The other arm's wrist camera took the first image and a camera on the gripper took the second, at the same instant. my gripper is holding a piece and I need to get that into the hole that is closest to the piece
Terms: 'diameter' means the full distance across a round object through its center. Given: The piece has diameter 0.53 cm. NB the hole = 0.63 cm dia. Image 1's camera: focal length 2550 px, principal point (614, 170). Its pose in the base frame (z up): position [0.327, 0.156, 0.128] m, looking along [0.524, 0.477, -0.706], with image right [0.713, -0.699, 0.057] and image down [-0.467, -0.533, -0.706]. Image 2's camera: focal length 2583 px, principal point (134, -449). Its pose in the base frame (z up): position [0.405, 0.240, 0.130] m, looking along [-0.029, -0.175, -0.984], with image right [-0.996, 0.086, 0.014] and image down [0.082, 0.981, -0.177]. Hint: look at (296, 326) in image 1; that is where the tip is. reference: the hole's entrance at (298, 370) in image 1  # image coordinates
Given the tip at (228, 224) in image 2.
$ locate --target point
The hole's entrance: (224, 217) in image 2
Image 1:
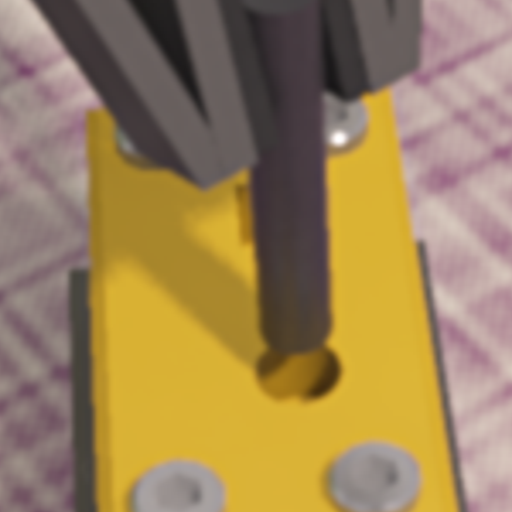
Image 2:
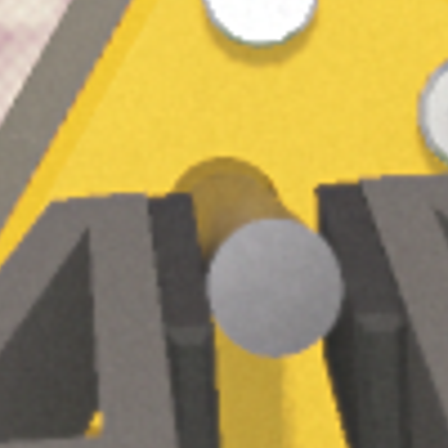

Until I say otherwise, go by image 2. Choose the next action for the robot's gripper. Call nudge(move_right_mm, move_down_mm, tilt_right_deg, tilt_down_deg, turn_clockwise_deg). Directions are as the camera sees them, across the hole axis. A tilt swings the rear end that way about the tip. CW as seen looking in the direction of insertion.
nudge(0.0, 0.0, 0, 0, 0)
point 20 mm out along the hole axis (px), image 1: (288, 174)
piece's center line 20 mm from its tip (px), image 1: (284, 123)
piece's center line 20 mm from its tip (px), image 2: (254, 260)
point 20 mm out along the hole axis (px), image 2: (245, 251)
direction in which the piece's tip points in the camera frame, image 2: [-0.02, 0.18, 0.98]
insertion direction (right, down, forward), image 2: [-0.01, 0.18, 0.98]
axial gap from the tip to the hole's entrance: 5 mm
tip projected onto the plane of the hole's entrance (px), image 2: (224, 217)
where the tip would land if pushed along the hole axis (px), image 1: (298, 371)
